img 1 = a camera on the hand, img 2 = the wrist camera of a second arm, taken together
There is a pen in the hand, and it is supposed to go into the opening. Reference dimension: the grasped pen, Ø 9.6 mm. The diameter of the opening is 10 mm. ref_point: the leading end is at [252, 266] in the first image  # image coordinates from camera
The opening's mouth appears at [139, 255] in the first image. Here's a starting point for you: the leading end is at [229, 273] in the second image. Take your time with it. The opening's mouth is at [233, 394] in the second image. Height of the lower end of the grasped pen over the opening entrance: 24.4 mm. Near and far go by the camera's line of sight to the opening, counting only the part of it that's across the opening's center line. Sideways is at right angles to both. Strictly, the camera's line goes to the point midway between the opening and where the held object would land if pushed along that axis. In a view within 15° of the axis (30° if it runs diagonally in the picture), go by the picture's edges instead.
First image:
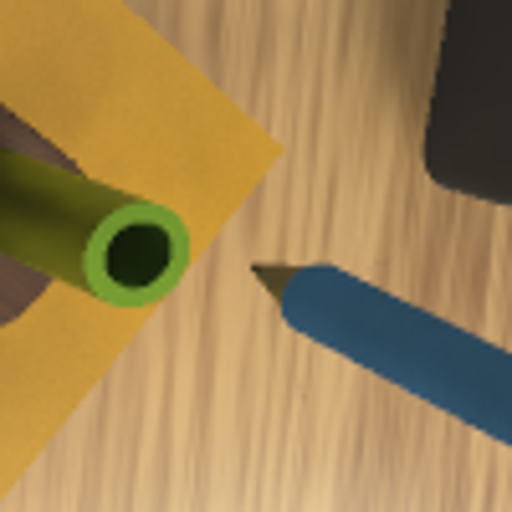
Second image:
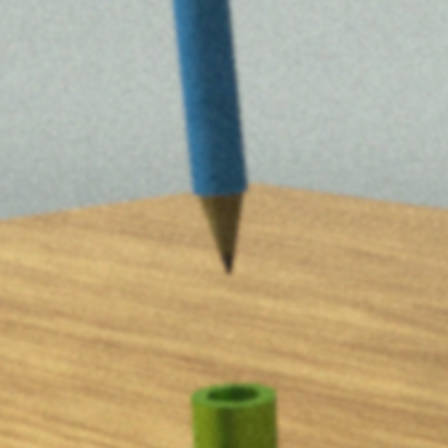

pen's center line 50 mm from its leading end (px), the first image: [481, 383]
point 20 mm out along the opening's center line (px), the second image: [230, 291]
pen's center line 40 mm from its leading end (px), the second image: [206, 48]
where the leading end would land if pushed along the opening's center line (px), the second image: [234, 402]
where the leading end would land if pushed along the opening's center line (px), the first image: [163, 231]
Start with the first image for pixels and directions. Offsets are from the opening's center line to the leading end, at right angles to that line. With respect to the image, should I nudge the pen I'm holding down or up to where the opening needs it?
down
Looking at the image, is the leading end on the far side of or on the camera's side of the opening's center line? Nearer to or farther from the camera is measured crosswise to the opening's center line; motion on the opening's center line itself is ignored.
far side
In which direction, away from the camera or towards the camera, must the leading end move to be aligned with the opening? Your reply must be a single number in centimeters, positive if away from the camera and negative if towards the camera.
-0.18
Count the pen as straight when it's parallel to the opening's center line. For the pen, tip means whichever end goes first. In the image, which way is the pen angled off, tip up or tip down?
Tip up
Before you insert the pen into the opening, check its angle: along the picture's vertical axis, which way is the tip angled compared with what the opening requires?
Up
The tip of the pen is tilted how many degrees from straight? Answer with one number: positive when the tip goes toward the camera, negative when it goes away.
+2°
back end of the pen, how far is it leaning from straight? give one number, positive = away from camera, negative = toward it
+2°
